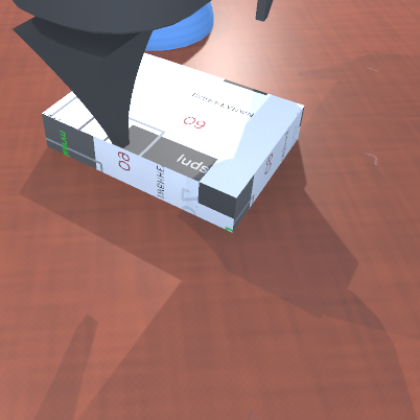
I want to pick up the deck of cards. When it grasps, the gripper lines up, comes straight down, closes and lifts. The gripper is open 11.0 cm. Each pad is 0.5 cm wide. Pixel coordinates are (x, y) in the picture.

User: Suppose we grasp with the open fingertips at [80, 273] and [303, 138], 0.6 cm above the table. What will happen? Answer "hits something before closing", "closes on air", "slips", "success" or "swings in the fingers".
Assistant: slips
